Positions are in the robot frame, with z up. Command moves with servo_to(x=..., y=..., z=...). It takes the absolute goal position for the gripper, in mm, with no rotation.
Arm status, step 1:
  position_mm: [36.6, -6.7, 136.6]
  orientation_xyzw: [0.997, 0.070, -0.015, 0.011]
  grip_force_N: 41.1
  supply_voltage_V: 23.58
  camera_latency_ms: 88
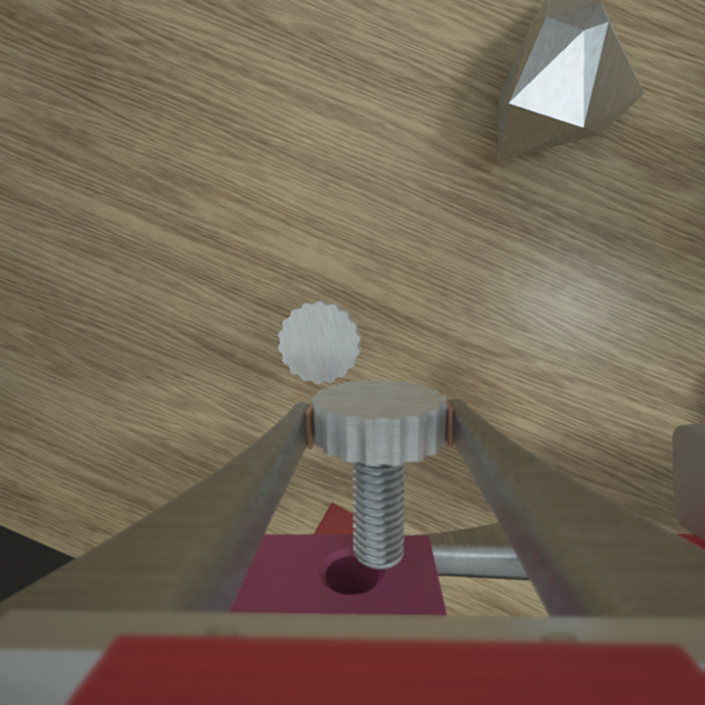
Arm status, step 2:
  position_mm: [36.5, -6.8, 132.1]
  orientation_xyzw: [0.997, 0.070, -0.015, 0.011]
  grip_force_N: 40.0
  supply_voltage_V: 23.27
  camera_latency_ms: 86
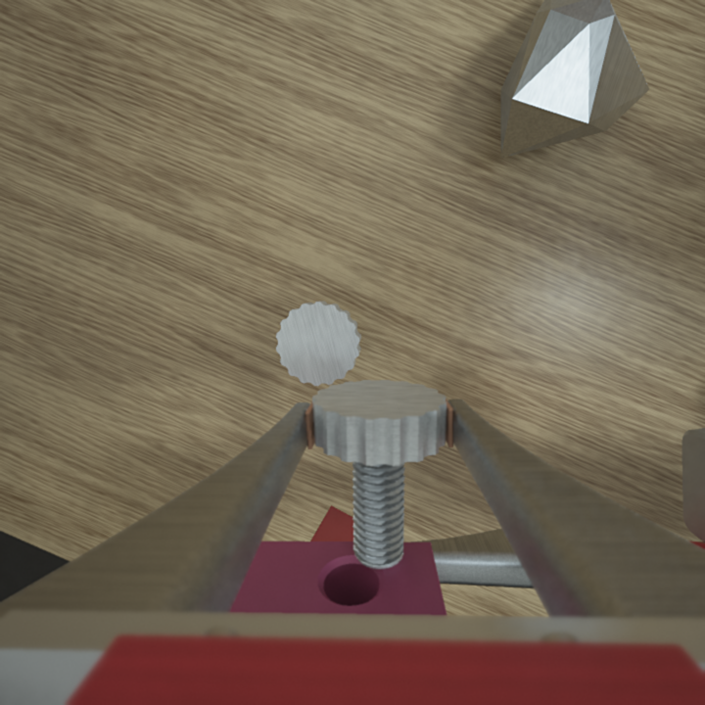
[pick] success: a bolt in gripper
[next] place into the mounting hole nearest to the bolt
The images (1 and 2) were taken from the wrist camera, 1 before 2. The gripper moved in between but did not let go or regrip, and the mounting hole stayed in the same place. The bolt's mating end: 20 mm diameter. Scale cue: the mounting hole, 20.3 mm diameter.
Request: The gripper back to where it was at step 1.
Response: servo_to(x=36.6, y=-6.7, z=136.6)
